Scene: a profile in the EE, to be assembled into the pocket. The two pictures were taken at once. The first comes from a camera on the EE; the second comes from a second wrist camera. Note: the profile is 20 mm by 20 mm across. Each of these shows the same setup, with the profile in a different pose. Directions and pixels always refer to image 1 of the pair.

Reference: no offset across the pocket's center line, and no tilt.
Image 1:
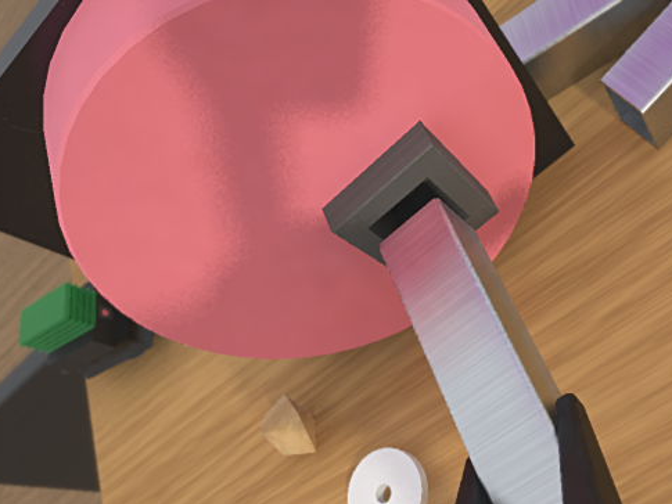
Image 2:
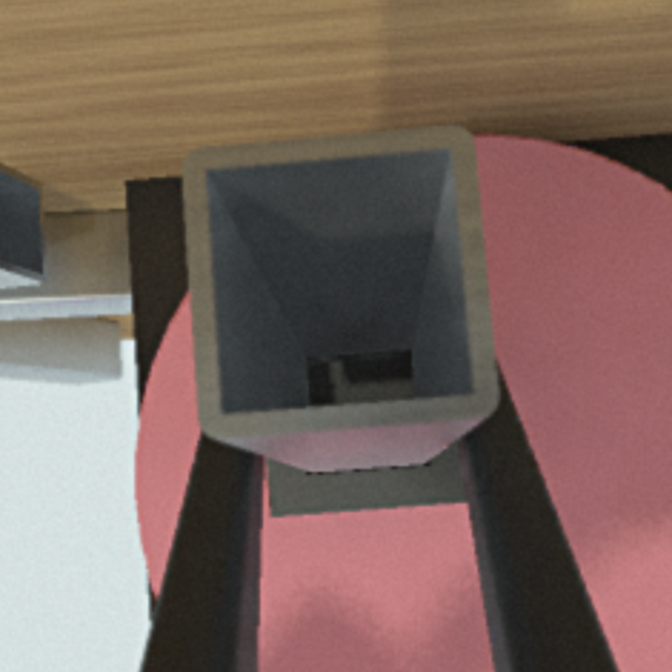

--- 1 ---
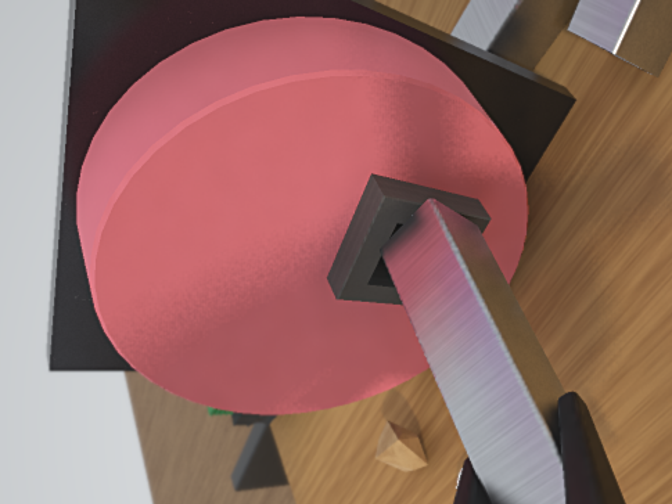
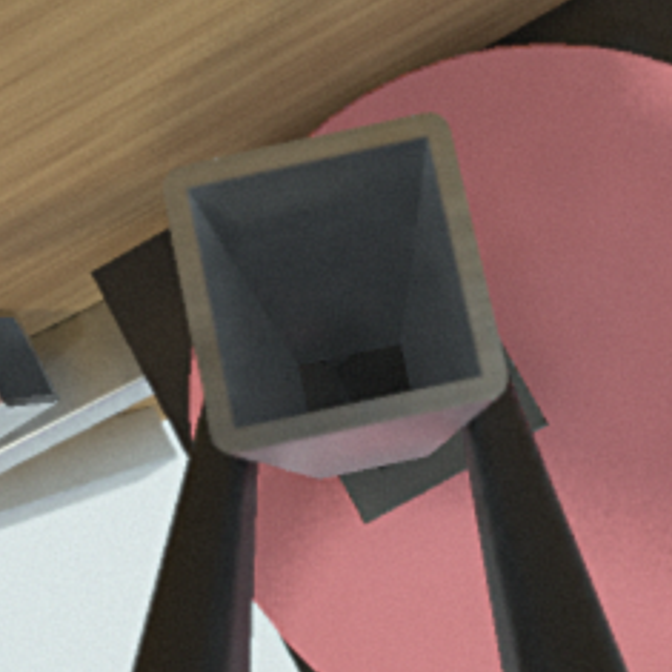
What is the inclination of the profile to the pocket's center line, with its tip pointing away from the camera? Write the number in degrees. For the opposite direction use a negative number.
-3
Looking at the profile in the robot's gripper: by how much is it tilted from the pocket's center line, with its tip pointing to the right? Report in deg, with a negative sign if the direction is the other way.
+4
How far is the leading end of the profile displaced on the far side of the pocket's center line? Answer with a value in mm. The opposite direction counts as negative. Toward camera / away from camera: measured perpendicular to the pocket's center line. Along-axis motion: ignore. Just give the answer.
-5
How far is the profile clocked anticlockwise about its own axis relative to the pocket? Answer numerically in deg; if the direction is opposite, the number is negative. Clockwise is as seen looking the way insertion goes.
-17
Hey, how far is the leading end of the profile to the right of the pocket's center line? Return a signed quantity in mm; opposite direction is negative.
+6
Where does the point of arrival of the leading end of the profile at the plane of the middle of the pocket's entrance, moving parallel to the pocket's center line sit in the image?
(428, 236)

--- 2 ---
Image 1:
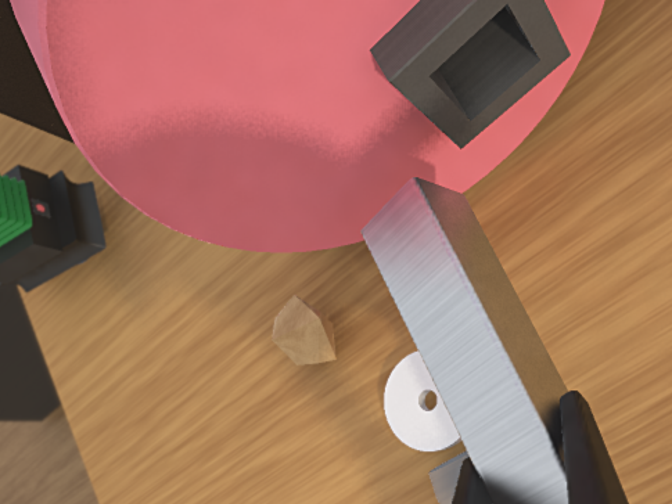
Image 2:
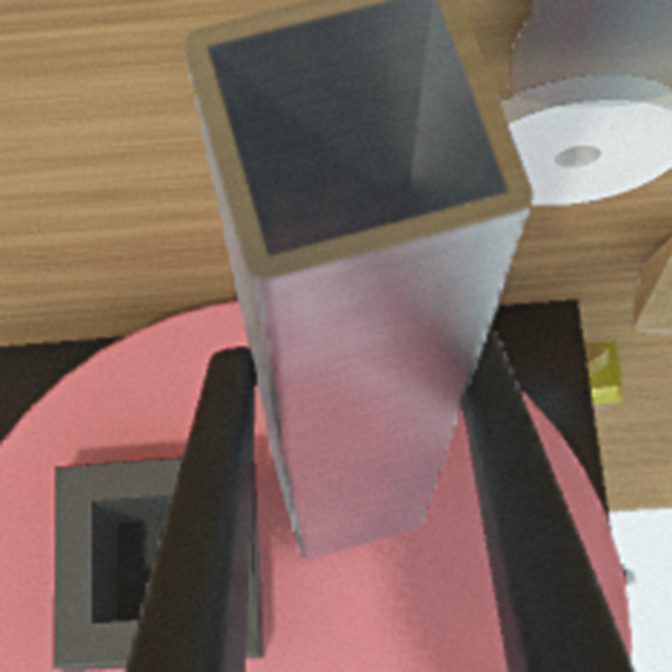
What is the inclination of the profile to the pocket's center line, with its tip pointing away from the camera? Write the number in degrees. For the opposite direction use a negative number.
0
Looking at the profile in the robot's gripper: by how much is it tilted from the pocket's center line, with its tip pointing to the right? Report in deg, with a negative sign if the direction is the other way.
+3
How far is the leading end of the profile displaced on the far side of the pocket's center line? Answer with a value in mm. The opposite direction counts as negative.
+13
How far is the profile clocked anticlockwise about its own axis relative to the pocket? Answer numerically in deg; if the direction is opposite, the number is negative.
+12
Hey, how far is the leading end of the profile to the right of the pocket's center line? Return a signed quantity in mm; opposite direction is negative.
-31
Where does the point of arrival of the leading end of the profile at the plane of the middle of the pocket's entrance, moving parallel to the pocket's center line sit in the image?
(393, 178)
